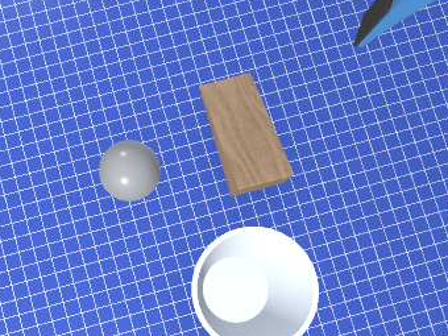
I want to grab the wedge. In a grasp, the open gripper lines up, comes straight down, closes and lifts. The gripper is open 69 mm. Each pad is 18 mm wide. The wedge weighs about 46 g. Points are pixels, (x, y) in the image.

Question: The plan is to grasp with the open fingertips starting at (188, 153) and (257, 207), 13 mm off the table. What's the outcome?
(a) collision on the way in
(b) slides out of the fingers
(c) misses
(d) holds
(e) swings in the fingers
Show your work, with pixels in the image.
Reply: Way in: clear.
The fingers overlap it by 20 mm from their tips.
They meet a corner or a slope.
That's too steep for friction to hold.
Answer: b
